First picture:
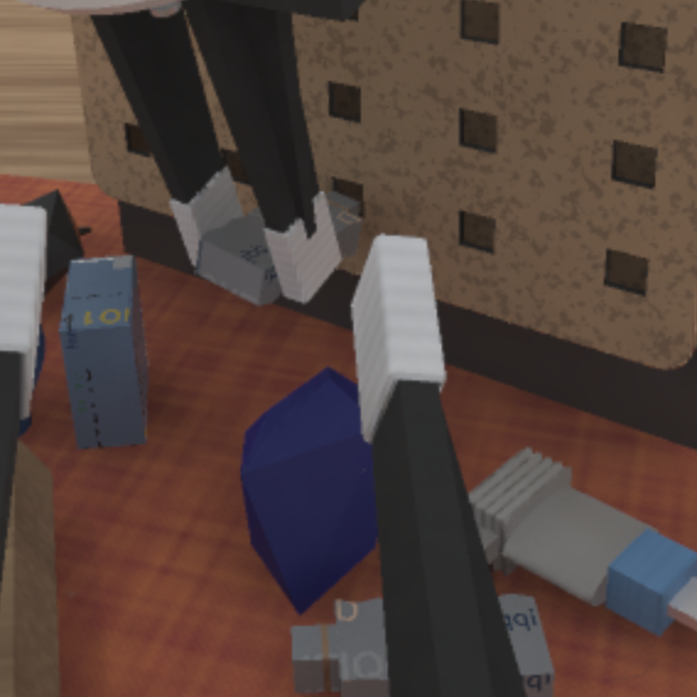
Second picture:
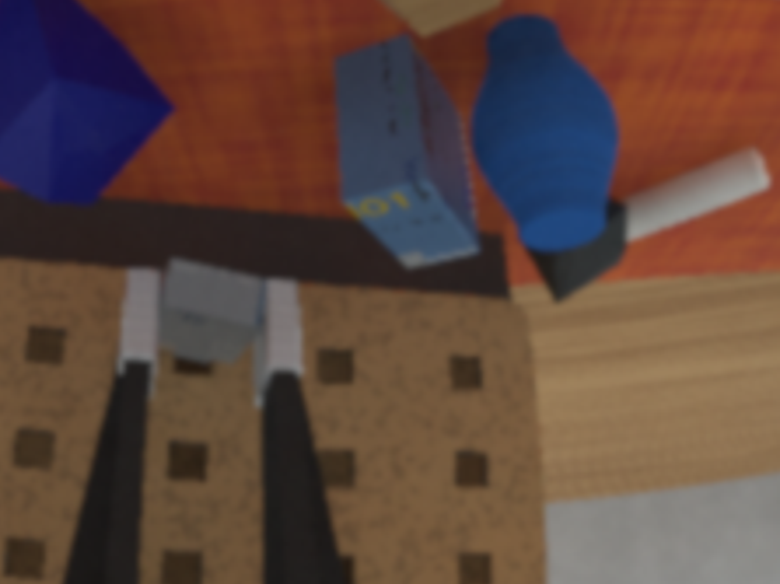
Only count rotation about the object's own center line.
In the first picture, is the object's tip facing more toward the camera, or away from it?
Away
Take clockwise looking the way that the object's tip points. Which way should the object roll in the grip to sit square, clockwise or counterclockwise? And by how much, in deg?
Counterclockwise, 9°
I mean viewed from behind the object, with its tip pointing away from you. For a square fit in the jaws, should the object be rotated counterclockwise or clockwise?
Counterclockwise
